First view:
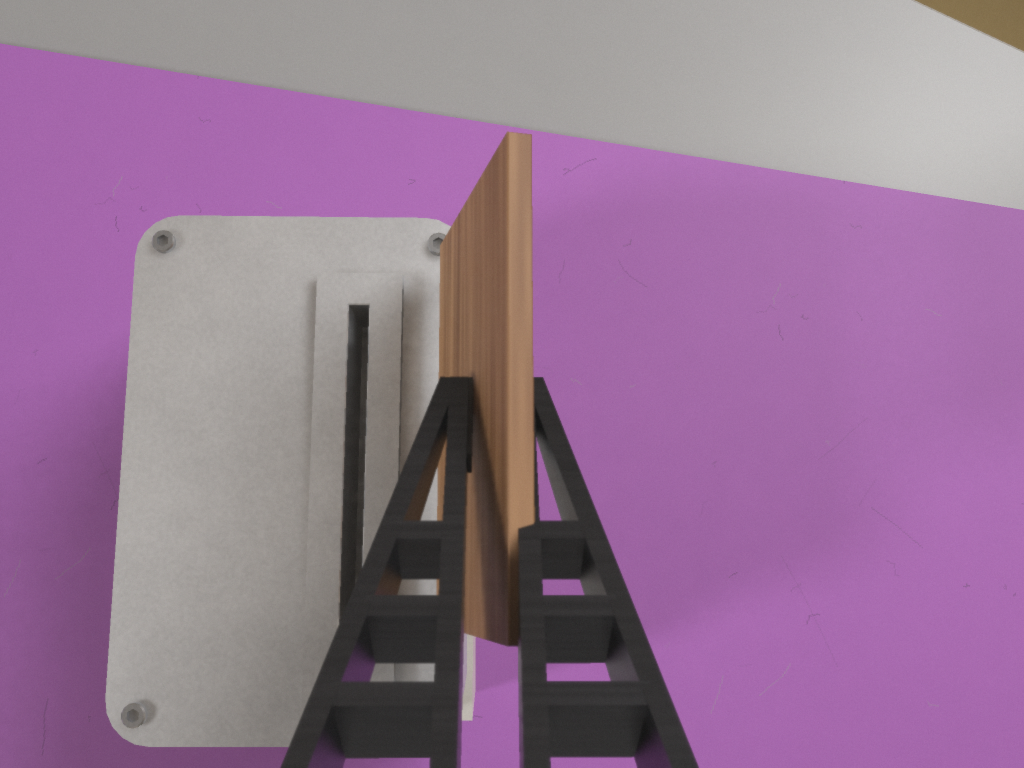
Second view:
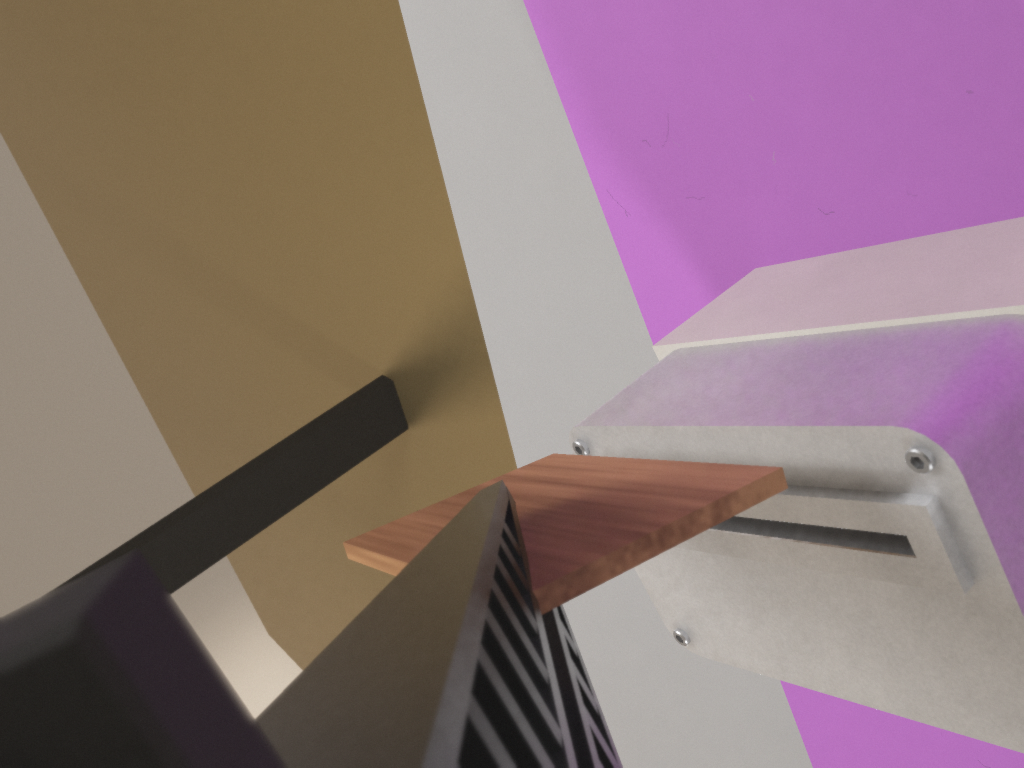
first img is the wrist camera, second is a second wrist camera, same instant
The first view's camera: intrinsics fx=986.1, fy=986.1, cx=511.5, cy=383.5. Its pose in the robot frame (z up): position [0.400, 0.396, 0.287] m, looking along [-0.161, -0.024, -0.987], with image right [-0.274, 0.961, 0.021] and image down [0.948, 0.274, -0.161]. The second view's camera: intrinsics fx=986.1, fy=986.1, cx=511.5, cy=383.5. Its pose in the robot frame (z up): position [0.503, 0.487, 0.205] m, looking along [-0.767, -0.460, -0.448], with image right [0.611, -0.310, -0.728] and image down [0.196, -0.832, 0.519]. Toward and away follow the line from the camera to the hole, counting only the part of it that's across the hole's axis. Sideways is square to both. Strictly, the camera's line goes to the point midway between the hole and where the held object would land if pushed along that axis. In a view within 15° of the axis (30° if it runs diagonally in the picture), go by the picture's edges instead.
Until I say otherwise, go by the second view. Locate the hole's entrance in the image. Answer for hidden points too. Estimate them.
(752, 527)

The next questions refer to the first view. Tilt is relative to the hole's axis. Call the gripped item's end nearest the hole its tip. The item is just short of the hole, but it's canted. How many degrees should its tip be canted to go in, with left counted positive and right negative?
-13°

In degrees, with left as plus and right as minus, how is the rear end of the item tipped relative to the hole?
-13°

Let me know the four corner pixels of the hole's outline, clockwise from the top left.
(348, 304), (369, 304), (358, 678), (337, 678)

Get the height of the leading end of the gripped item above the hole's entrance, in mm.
7.0

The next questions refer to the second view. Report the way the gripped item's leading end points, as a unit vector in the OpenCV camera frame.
[0.83, -0.31, 0.47]

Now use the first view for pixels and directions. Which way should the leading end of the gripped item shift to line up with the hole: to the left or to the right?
Left

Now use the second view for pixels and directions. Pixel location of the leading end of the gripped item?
(652, 467)

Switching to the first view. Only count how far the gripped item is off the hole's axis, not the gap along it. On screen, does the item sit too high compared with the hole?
Yes

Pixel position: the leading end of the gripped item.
(447, 428)

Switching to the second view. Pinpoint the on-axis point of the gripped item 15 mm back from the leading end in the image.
(588, 497)

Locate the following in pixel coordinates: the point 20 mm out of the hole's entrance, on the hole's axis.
(681, 594)

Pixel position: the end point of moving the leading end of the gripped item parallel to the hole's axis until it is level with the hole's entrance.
(677, 447)

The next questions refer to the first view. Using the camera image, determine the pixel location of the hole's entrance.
(353, 485)

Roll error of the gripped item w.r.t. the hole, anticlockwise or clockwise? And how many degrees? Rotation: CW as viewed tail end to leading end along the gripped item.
0 degrees

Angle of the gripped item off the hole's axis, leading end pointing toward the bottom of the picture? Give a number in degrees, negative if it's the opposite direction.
1

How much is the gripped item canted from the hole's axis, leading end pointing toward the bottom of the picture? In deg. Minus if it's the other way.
1

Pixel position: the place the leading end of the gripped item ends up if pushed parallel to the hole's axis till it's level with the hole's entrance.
(449, 433)

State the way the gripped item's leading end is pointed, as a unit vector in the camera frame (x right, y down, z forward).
[-0.25, 0.18, 0.95]

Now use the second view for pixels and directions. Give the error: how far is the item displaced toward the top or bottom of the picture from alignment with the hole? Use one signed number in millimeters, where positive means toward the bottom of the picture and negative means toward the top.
-19.9 mm

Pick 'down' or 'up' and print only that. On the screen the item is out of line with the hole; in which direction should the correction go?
down
